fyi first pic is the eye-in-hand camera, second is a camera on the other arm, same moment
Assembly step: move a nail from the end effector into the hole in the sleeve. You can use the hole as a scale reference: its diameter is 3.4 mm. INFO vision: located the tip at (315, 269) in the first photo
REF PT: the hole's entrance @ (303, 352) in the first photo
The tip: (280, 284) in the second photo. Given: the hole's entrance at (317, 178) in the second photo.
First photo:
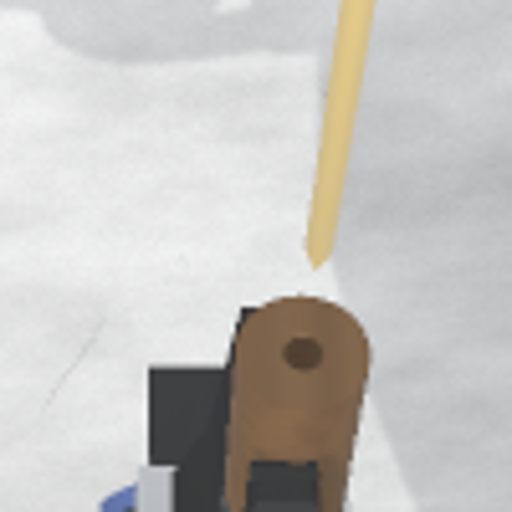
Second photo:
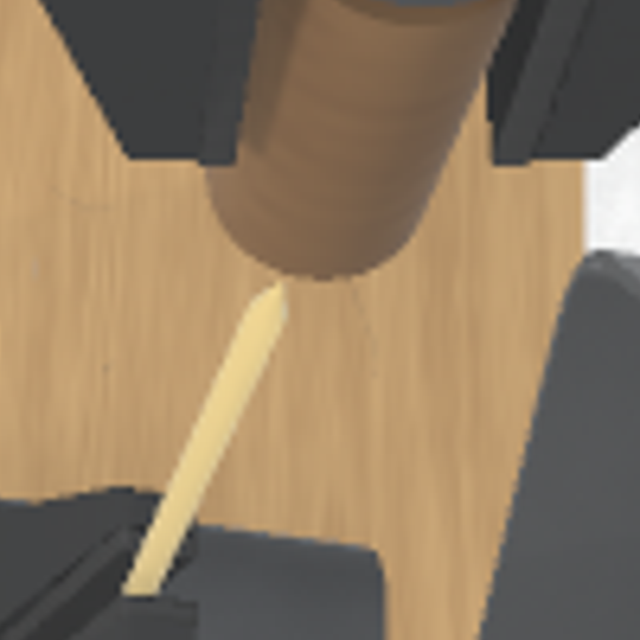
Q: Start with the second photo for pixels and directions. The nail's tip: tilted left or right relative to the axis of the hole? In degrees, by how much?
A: right, 3°
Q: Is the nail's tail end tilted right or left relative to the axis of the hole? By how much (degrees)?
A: left, 3°
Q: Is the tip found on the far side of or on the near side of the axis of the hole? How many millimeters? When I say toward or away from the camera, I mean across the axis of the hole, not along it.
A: far side, 0.1 mm
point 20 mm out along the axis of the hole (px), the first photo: (321, 216)
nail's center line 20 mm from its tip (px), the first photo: (338, 126)
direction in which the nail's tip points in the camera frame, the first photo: [-0.02, 0.48, 0.88]
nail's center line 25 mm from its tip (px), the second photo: (203, 452)
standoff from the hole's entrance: 12.7 mm
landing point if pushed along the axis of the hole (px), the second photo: (317, 176)
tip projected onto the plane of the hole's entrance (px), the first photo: (304, 352)
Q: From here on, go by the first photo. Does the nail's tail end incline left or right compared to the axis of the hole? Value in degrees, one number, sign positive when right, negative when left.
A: 1
